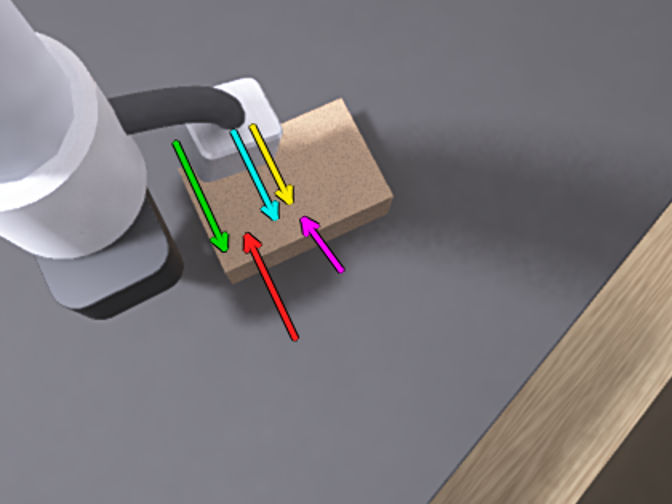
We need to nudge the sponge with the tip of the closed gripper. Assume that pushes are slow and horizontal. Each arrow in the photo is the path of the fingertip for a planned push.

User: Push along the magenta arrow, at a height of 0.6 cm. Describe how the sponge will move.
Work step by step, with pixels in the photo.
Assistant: The push goes from [341, 270] to [303, 219].
In the photo, it goes mostly up.
The center of mass is at [286, 192]. Projected to the push's height, it's at [287, 197].
The push's line passes through the center of mass.
Pushing up, through the center of mass, slides it with almost no turn.
Answer: It slides along with almost no turn.
